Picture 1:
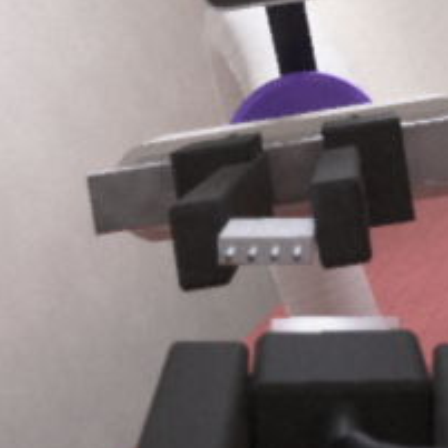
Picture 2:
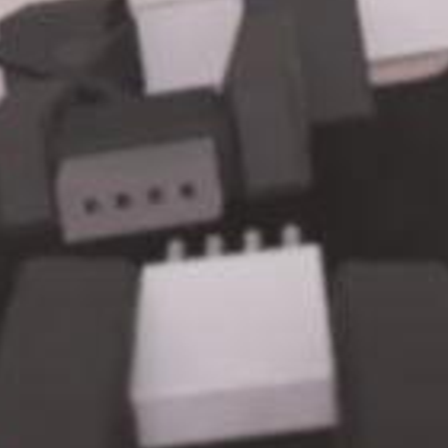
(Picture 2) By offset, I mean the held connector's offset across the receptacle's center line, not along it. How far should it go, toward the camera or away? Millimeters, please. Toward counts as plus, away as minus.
-5.3 mm

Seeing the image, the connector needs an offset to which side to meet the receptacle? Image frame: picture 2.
The left

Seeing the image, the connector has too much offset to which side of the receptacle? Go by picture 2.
The right

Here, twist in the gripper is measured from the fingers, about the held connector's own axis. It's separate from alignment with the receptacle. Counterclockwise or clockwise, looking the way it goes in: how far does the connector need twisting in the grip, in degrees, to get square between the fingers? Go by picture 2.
clockwise, 8 degrees

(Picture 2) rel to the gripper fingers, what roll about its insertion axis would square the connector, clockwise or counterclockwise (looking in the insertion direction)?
clockwise

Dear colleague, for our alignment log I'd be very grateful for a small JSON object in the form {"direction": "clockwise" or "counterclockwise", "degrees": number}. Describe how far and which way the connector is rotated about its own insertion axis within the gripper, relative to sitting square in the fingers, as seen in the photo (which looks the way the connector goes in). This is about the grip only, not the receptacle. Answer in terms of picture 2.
{"direction": "counterclockwise", "degrees": 8}

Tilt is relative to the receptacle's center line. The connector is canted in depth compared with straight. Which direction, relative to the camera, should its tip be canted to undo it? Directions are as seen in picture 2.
Away from the camera
